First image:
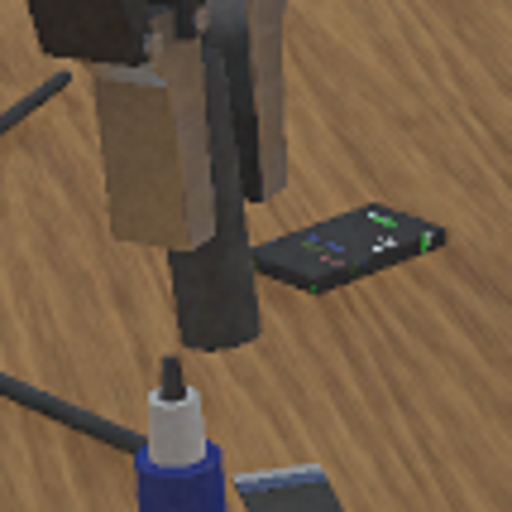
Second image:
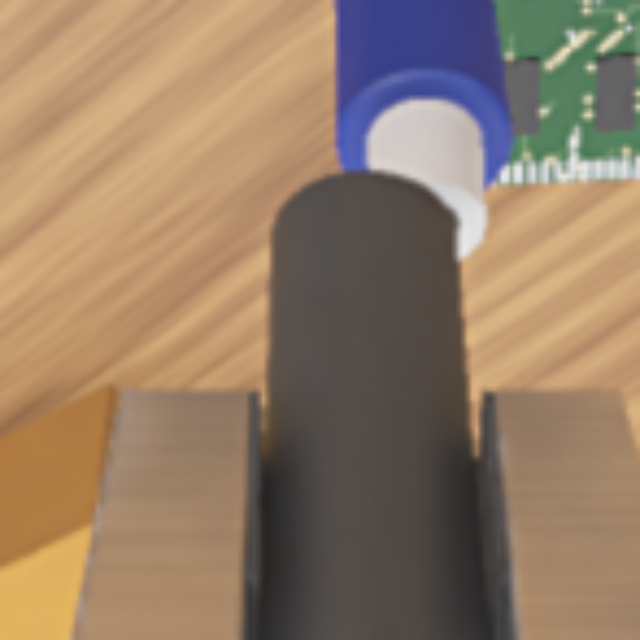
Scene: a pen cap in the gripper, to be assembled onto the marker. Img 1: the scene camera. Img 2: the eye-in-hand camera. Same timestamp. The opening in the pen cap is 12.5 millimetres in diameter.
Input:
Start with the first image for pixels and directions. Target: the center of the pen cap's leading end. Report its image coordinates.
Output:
[221, 336]
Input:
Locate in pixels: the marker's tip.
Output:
[170, 357]
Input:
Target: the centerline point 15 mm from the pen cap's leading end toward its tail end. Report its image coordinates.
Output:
[210, 260]
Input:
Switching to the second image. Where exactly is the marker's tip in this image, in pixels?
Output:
[434, 282]
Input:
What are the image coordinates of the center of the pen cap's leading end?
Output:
[364, 236]
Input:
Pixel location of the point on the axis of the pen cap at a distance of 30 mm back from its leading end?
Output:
[371, 528]
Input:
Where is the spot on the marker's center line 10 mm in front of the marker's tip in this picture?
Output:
[440, 362]
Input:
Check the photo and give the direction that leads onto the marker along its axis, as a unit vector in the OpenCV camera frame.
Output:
[0.00, -0.61, 0.79]
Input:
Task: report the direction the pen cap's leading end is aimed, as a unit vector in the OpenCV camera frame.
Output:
[0.00, -0.67, 0.74]
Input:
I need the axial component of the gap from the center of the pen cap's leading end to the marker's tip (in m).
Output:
0.0031 m
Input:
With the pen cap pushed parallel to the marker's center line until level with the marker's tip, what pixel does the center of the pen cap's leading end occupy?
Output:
[363, 213]
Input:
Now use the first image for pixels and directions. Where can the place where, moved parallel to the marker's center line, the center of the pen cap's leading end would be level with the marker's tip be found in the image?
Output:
[222, 351]
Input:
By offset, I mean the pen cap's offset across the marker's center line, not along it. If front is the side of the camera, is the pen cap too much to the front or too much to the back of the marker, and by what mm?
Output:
Too much to the back, 1.0 mm.
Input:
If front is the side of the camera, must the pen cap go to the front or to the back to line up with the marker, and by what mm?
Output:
To the front, 1.0 mm.
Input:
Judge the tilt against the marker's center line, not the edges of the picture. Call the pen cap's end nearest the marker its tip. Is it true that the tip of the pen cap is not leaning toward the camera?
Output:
No
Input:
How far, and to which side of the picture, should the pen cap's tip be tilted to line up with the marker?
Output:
4° to the left
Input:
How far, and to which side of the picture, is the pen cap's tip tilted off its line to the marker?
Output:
4° to the right
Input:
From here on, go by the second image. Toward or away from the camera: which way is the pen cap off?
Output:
Toward the camera
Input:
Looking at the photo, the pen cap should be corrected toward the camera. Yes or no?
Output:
No
